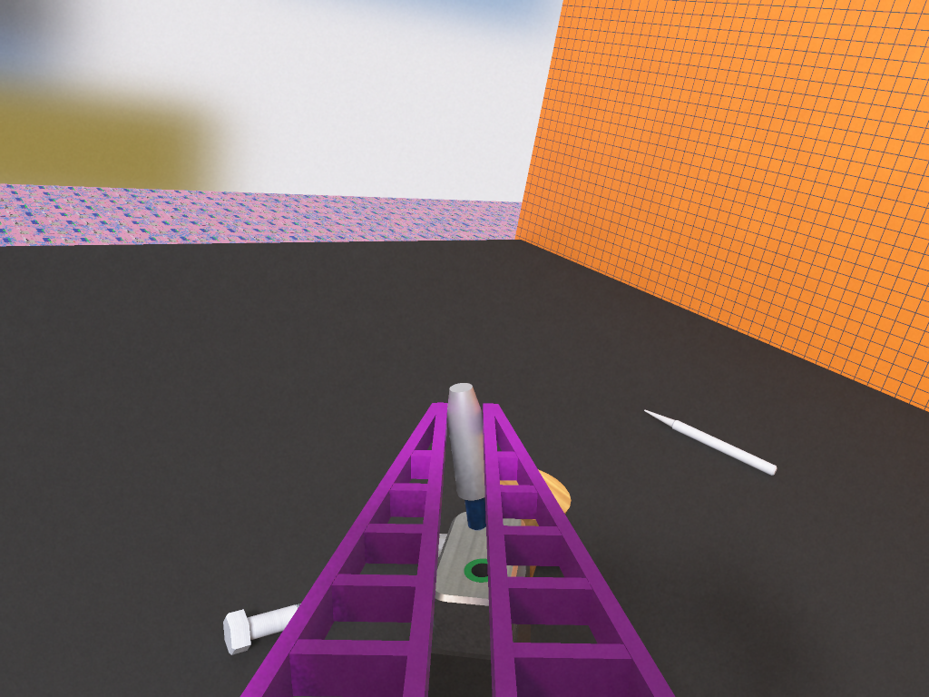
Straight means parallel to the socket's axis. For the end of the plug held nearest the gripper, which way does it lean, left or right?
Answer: left

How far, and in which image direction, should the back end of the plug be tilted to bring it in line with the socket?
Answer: 4° to the right

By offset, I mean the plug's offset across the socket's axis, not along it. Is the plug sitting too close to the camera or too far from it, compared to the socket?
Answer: Too far
